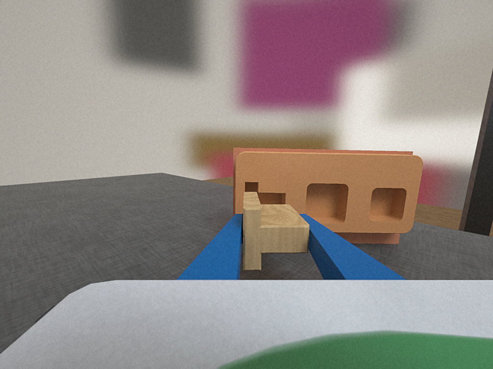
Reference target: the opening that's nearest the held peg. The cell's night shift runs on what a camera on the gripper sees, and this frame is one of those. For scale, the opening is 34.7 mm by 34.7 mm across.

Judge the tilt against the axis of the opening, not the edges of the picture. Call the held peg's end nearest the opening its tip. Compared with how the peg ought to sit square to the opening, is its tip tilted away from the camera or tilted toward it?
Away from the camera
